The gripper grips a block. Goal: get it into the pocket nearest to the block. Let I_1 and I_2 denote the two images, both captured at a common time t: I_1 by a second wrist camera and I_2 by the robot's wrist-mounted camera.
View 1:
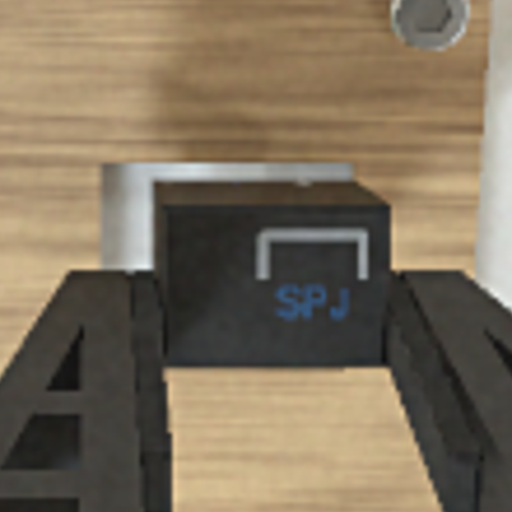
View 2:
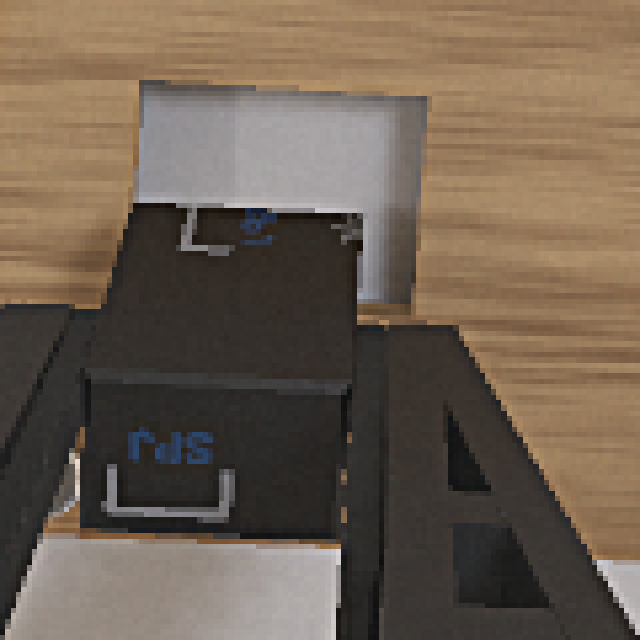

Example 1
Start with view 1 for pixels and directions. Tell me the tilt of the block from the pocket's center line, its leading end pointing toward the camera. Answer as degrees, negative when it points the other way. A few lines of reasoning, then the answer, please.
If it were straight, the block would be seen about 20° from end-on
It's seen about 9° from end-on
Its back end leans 20 - 9 = 11° toward the camera, so its leading end points away from the camera
Answer: -11
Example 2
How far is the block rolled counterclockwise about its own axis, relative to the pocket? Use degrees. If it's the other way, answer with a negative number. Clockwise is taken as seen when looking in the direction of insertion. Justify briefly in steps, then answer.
Across its leading end, its midline runs from [157, 250] to [344, 249]
Matched to the pocket, that would run from [157, 250] to [344, 249]
So it's rolled about 0°
Answer: 0
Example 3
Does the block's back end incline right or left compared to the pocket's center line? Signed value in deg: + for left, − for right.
-3
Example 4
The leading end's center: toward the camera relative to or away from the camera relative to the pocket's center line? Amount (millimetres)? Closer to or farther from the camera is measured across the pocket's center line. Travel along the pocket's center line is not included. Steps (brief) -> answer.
View 1: leading end at [251, 249], pocket at [225, 259]
View 2: leading end at [245, 277], pocket at [276, 199]
Let g be the gap along the axis, d the offset away from view 1's camera, and s the offset to the right in view 1
s ≈ 2.4 mm
In view 1 it looks -0.4 mm out along the axis: 0.34 g + 0.94 d - 0.02 s = -0.4
In view 2 it looks 5.9 mm out along the axis: 0.32 g - 0.89 d + 0.32 s = 5.9
Solving: g = 7.5 mm, d = -3.1 mm
Answer: 3.1 mm toward
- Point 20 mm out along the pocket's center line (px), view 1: [241, 344]
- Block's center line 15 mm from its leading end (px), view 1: [267, 275]
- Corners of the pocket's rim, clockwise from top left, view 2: [138, 79], [429, 97], [412, 317], [124, 302]
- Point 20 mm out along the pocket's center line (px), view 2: [257, 295]
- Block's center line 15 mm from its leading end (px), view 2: [224, 400]
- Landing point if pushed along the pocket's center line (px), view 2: [253, 242]
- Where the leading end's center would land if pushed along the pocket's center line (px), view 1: [244, 222]
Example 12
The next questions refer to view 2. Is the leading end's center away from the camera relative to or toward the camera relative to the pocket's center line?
Away
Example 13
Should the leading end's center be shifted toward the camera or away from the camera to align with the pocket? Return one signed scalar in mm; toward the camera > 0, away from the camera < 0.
3.7
